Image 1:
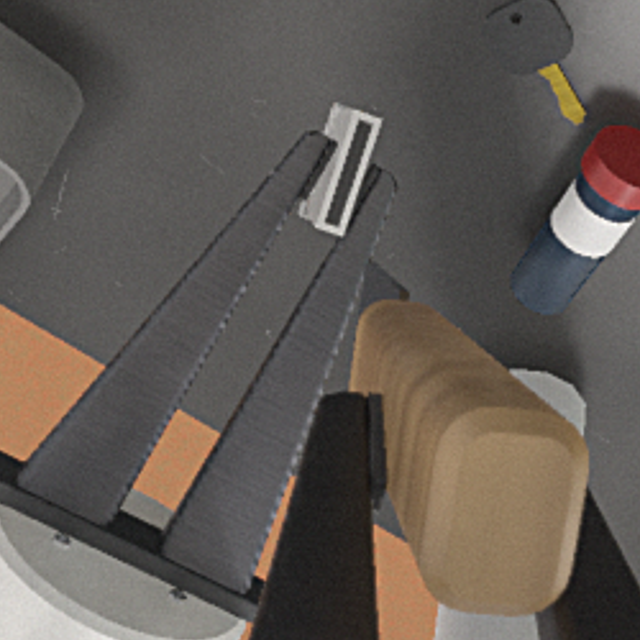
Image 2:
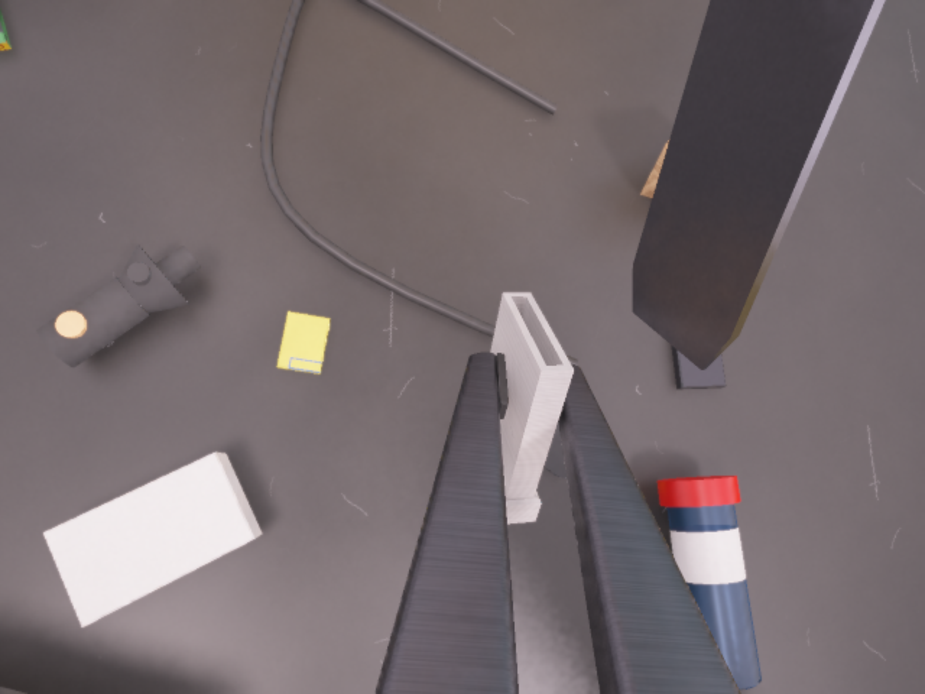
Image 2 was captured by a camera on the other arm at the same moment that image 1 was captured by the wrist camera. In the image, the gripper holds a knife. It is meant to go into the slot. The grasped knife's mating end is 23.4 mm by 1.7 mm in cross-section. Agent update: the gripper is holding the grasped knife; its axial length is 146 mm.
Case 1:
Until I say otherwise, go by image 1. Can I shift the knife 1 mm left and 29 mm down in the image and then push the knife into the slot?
No. That move goes the wrong way. Tilt the knife's tail end 3° down in the image, pivoting on its tip. Roll it 11° clockwise, as seen from its tail end. Shift the knife 1 mm left and 29 mm up in the image. Then slide it straight in.
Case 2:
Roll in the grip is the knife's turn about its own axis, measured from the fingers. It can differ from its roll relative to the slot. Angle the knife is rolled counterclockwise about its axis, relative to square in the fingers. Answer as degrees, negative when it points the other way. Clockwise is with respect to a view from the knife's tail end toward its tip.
0
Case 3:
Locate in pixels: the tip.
(360, 310)
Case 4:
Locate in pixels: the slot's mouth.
(348, 173)
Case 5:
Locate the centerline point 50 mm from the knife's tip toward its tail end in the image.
(387, 347)
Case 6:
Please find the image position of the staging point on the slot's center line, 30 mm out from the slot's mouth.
(362, 181)
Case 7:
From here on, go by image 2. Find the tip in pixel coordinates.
(666, 339)
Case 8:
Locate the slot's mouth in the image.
(535, 328)
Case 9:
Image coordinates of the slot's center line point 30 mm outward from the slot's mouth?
(569, 196)
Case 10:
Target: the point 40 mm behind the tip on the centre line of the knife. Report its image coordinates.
(757, 84)
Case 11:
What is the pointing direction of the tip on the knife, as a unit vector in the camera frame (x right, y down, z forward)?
[-0.10, 0.82, 0.56]
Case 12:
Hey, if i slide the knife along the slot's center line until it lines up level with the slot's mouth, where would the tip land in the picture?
(635, 414)
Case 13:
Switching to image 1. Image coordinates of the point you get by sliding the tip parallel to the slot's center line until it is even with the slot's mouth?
(353, 297)
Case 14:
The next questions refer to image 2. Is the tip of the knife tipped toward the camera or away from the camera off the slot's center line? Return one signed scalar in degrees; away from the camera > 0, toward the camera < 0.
-1
